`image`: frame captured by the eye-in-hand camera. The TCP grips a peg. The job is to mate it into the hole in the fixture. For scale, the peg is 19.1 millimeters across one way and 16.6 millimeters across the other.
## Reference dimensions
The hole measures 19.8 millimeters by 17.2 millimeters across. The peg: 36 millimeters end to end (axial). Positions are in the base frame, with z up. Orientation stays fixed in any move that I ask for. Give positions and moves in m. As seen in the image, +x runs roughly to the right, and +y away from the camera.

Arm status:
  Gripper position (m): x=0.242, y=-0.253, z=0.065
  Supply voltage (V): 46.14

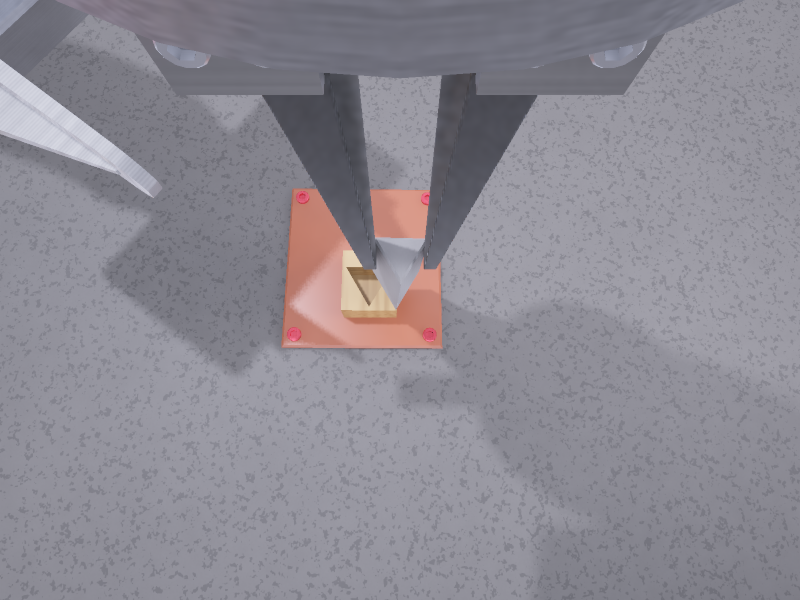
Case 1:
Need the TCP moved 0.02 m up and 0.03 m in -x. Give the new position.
x=0.212, y=-0.253, z=0.085

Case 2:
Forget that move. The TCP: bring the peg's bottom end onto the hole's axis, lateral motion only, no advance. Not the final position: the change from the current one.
x=-0.011, y=0.003, z=0.000
